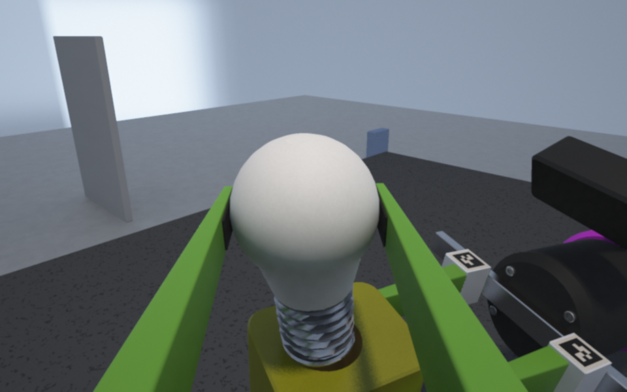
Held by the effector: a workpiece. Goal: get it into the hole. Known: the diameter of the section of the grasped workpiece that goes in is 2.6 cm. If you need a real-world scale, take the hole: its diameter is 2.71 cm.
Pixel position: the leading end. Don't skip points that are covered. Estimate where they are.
(318, 338)
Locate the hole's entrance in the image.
(324, 339)
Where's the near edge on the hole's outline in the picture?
(322, 371)
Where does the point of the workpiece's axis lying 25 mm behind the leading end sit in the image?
(312, 283)
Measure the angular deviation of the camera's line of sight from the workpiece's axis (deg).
42
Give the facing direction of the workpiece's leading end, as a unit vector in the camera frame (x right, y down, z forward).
[0.08, 0.86, 0.50]
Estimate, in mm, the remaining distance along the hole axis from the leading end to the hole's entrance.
1.6 mm
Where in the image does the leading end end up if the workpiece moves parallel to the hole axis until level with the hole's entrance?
(318, 341)
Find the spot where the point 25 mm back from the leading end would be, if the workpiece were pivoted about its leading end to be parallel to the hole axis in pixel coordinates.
(322, 282)
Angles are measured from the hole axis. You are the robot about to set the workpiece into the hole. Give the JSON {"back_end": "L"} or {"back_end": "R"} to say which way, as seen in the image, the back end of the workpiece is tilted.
{"back_end": "L"}
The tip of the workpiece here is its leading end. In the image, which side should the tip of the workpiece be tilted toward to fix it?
Left
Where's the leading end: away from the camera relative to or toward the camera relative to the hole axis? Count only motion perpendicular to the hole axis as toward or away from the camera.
toward
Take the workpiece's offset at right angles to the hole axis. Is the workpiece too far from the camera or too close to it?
Too close to the camera, by 1.2 mm.
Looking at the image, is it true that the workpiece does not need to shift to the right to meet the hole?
No
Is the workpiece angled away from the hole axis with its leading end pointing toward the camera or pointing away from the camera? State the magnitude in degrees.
1° away
